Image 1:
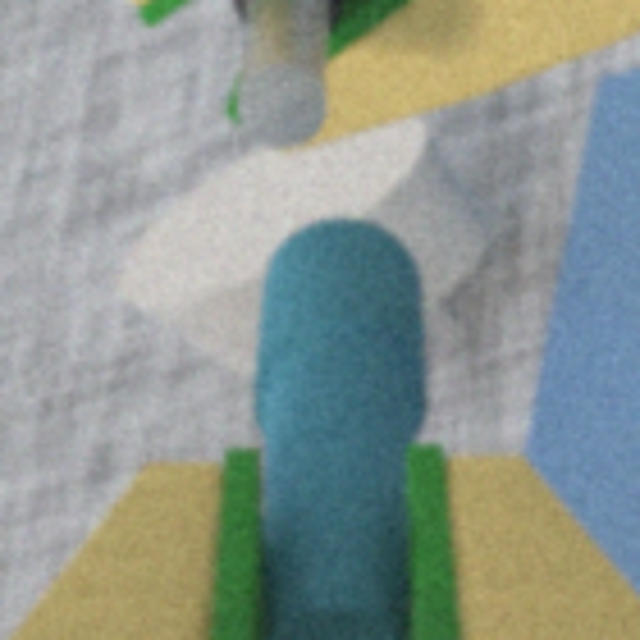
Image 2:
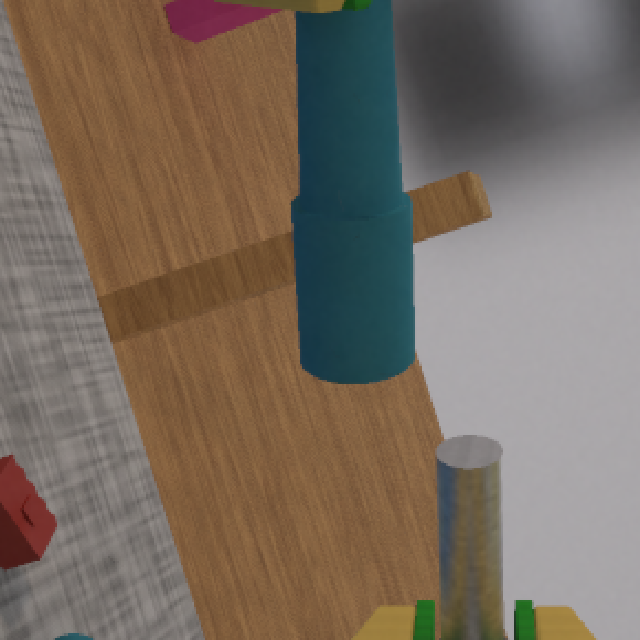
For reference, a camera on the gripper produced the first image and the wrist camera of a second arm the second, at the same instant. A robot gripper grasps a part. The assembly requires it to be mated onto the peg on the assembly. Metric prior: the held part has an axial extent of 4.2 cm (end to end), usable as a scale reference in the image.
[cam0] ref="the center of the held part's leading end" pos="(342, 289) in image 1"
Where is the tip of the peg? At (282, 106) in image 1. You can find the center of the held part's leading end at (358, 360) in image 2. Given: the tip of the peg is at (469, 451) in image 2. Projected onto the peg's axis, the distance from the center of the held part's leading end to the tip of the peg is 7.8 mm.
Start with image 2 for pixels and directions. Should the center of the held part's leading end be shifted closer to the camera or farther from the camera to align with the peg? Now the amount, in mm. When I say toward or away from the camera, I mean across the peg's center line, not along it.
closer, 3.7 mm
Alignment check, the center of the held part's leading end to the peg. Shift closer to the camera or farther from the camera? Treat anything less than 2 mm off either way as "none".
closer
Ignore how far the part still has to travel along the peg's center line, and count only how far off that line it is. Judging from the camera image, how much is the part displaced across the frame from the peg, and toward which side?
9.8 mm toward the left
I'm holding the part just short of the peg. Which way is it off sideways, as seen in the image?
Left.
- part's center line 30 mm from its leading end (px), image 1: (337, 536)
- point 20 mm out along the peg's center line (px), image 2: (465, 243)
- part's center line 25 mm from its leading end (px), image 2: (346, 87)
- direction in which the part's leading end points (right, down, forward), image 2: [0.00, 0.93, 0.37]
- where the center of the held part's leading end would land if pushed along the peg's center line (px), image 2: (362, 436)
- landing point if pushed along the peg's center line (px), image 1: (342, 238)
